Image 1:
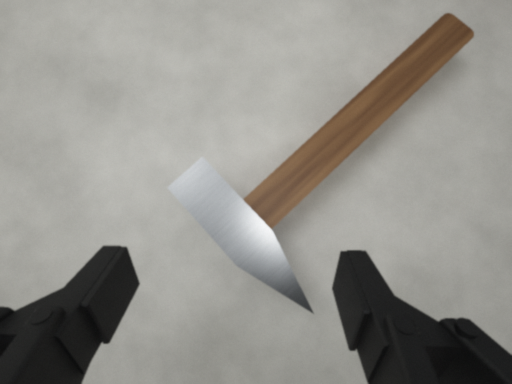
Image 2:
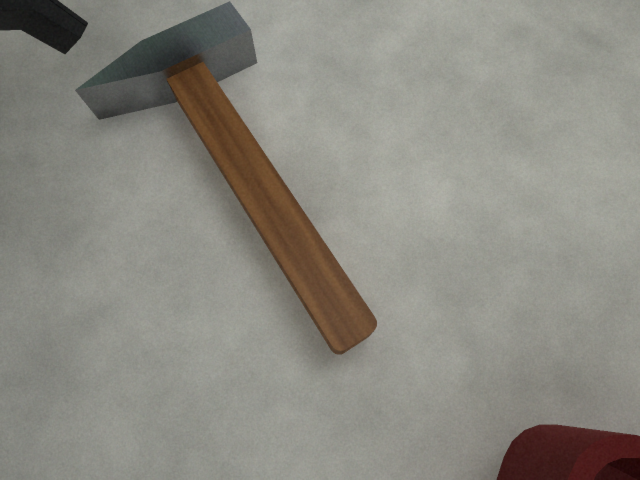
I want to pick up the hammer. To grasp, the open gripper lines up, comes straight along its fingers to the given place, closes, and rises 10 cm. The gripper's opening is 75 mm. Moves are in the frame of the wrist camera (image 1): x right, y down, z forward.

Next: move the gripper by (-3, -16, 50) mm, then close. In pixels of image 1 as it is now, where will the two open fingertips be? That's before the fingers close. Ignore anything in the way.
(172, 212) and (302, 214)

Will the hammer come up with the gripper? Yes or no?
No

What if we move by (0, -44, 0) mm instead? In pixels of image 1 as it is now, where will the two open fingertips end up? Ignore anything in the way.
(134, 147) and (335, 149)

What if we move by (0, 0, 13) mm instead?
(149, 256) and (325, 259)

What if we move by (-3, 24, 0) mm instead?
(125, 328) and (326, 333)

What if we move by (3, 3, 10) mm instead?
(153, 266) and (335, 270)

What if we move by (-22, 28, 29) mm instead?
(119, 303) and (272, 307)

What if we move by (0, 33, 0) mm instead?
(134, 354) and (335, 360)
